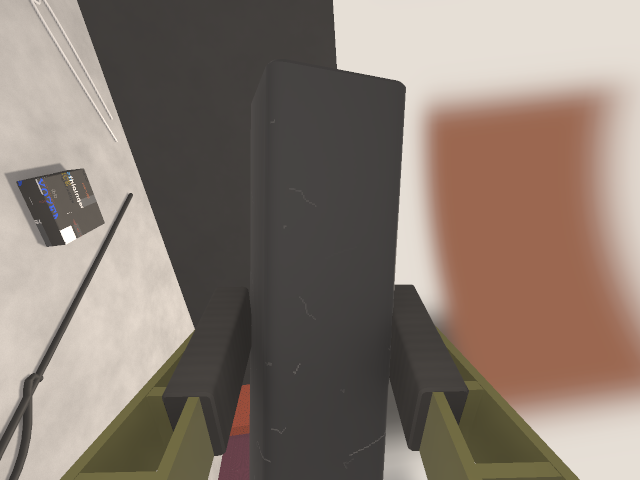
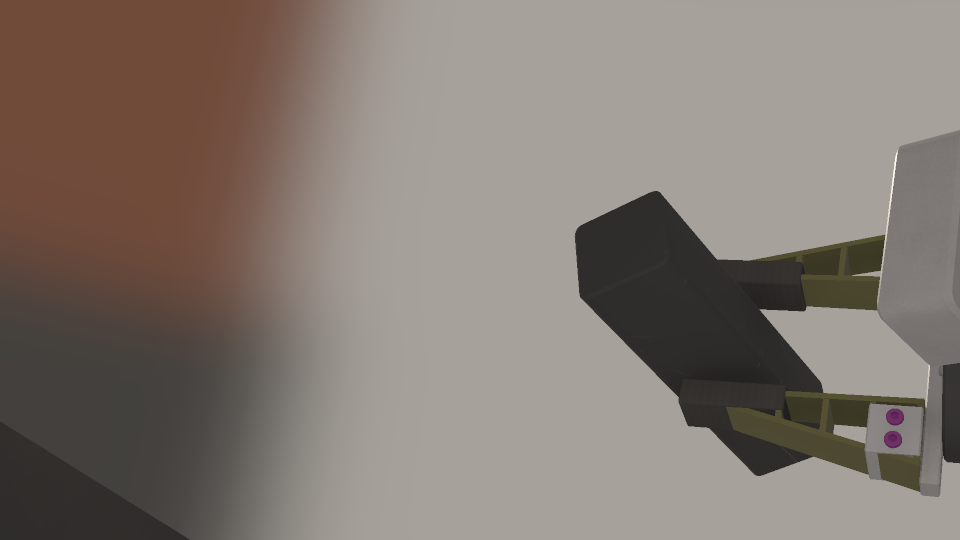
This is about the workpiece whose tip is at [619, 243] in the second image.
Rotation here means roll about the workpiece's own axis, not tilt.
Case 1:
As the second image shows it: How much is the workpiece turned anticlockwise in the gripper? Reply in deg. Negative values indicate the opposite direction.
+18
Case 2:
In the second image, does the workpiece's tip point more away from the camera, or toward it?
Toward
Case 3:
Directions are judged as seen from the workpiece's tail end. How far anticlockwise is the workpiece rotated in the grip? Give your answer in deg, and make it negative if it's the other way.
-18
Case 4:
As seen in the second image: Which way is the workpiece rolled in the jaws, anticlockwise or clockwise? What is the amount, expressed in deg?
Anticlockwise, 18°
